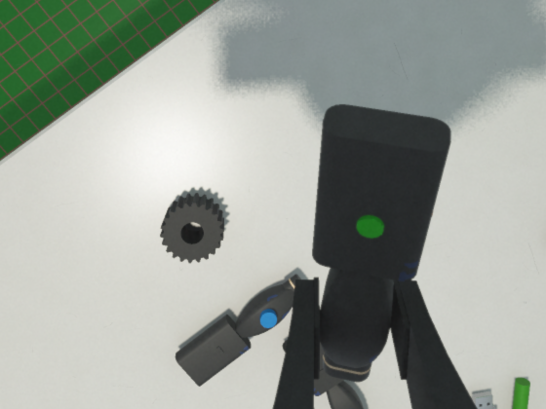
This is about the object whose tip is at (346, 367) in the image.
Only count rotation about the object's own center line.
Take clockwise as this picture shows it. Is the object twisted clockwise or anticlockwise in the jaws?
clockwise

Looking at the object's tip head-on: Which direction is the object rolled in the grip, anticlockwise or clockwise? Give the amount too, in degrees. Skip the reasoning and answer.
anticlockwise, 11 degrees

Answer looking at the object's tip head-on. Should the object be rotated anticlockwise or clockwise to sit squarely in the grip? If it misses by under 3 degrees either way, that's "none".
clockwise

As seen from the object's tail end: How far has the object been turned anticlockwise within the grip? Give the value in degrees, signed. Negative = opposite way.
-11
